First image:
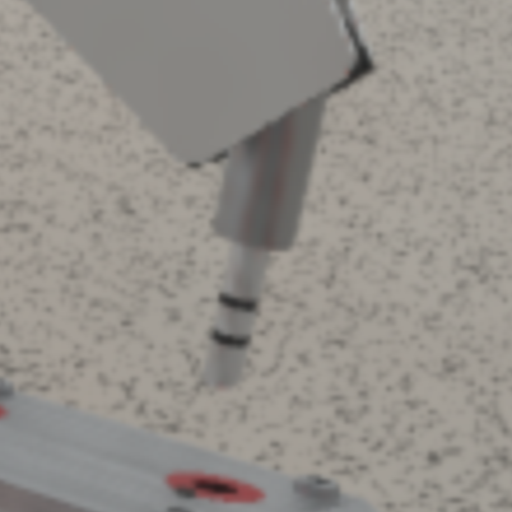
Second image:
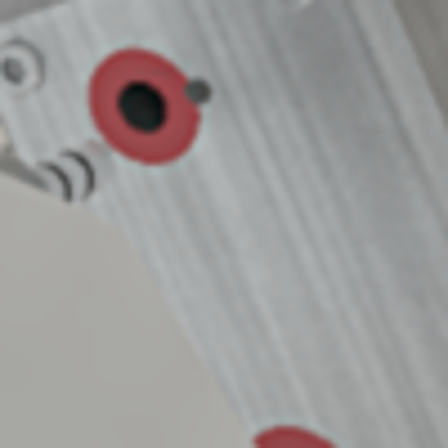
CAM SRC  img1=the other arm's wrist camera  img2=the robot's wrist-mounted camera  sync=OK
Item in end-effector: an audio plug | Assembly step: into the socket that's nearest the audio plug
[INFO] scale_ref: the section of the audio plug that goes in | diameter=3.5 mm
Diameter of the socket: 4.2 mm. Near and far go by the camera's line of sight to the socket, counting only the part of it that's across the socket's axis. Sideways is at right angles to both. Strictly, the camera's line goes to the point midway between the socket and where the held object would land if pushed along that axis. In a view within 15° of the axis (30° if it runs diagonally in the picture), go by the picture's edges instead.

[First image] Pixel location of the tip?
x=220, y=383
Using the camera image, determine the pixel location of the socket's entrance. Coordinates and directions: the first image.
x=214, y=487
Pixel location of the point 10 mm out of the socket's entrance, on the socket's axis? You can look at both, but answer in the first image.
x=232, y=380
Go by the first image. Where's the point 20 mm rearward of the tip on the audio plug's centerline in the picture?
x=267, y=171
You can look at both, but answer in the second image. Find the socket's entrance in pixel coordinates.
x=142, y=106
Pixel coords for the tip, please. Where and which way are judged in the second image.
x=96, y=163
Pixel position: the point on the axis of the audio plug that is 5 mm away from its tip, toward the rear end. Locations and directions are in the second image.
x=65, y=179
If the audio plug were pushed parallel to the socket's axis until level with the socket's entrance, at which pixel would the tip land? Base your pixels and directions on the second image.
x=152, y=117
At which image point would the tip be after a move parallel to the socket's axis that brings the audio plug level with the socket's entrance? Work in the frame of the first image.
x=203, y=485
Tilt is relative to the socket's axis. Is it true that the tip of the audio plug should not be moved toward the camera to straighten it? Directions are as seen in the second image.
No
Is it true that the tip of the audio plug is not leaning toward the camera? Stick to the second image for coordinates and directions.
Yes
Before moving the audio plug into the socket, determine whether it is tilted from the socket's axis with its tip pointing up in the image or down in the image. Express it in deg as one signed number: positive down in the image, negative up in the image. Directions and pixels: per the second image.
5
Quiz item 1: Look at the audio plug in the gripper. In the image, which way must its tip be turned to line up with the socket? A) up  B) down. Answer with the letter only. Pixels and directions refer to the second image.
A
